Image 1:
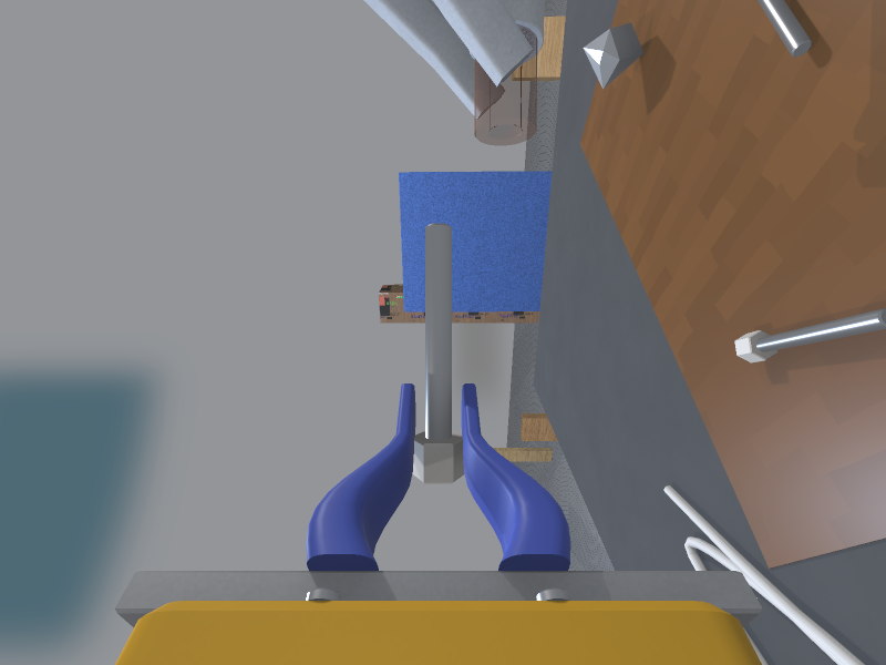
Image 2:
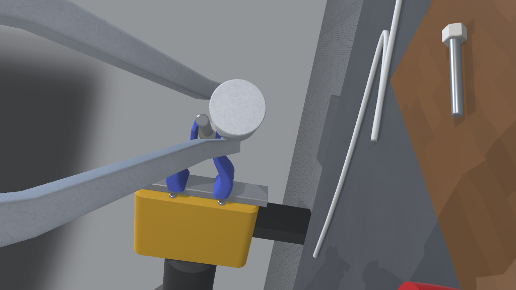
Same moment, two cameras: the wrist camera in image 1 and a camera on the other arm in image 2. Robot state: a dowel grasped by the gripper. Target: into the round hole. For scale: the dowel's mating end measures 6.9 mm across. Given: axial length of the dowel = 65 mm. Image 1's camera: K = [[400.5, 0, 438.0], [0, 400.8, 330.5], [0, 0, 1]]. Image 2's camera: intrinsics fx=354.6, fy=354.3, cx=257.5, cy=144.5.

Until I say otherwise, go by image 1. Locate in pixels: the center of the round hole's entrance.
x=505, y=132

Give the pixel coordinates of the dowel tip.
x=438, y=225

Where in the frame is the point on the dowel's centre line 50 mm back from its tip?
x=438, y=417

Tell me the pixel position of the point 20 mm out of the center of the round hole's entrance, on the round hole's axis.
x=504, y=213

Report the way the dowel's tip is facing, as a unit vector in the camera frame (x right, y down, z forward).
[0.00, -1.00, -0.02]

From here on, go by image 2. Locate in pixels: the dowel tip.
x=202, y=120

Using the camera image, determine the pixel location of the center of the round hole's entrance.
x=234, y=124

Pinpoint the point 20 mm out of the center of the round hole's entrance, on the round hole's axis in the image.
x=233, y=129

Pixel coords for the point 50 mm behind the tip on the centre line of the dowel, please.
x=207, y=130

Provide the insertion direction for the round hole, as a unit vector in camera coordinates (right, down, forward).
[0.09, -0.06, -0.99]

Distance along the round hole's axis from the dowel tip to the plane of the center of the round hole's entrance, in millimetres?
22.6 mm

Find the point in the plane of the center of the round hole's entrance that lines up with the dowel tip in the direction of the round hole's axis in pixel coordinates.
x=199, y=113

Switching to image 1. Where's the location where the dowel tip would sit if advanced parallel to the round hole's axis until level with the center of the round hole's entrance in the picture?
x=438, y=137
